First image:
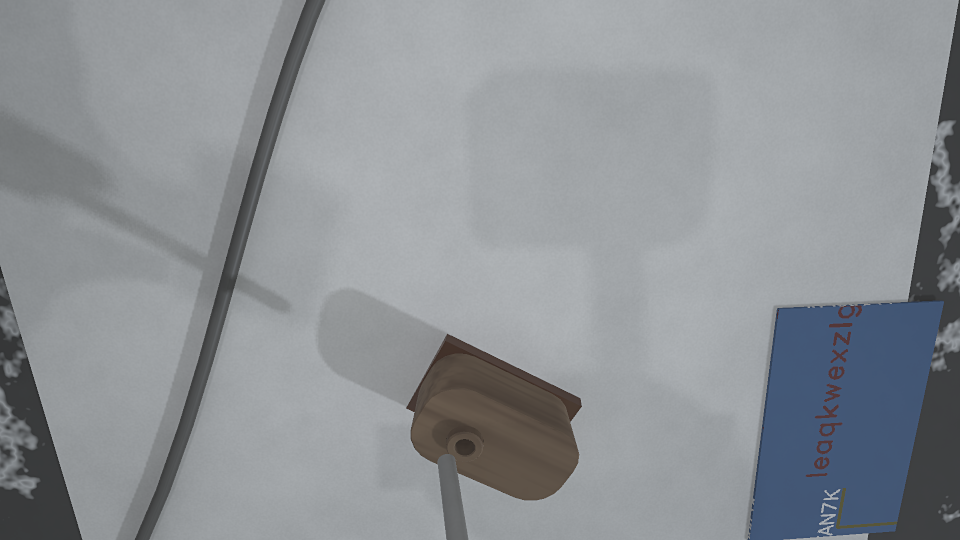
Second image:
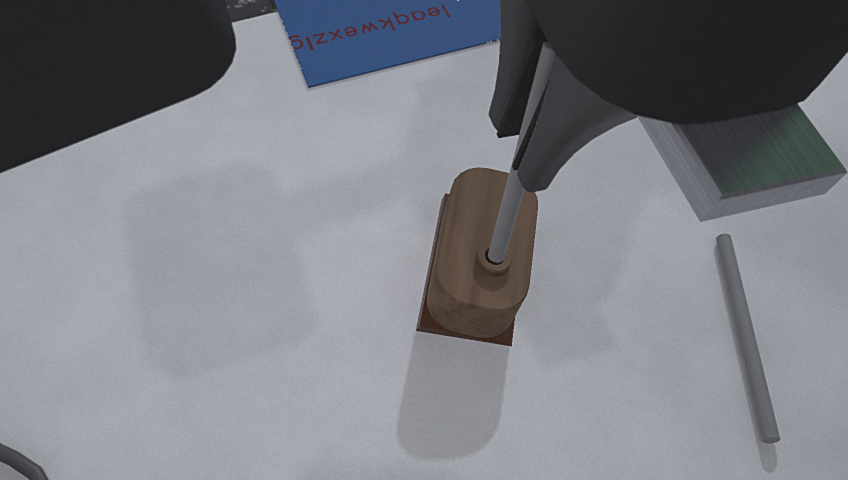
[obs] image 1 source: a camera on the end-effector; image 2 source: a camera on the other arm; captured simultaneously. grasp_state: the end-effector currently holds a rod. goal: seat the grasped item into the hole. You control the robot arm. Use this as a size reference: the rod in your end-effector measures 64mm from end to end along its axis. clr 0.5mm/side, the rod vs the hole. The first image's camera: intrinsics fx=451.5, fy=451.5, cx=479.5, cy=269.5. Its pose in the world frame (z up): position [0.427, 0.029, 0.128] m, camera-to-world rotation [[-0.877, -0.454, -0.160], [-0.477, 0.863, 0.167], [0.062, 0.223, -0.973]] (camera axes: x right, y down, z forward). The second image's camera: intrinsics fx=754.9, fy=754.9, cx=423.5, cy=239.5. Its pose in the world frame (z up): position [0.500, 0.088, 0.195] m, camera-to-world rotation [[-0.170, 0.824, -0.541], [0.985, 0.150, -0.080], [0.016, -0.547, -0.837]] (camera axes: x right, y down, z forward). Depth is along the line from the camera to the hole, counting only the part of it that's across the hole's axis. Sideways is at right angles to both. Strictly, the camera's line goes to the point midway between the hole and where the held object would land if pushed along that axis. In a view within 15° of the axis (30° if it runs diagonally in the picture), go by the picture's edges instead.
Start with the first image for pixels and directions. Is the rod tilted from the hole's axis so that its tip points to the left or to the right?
Left
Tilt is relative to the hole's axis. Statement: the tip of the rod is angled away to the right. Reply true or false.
false
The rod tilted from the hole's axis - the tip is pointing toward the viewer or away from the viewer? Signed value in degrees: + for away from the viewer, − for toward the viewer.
-0.5
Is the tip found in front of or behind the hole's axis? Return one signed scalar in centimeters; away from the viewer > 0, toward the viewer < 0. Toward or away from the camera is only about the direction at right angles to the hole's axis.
-0.30
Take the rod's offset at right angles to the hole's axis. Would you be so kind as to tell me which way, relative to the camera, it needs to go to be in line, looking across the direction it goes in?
Away from the camera
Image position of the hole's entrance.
(464, 448)
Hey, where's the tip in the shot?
(446, 460)
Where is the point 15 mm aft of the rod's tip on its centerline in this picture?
(453, 511)
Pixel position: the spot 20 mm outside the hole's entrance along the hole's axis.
(461, 511)
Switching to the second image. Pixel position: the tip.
(496, 256)
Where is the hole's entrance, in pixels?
(495, 256)
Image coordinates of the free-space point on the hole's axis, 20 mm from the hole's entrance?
(512, 215)
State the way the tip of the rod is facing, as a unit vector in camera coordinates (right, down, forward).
[-0.11, 0.66, 0.74]
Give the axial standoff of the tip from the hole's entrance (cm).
0.81
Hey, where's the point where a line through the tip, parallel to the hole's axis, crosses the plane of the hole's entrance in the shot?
(489, 271)
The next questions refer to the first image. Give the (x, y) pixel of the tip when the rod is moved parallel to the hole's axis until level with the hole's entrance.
(448, 437)
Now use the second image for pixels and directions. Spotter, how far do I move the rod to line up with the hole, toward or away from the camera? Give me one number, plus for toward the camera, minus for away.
-5.3 mm
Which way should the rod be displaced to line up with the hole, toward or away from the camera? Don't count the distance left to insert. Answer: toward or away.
away
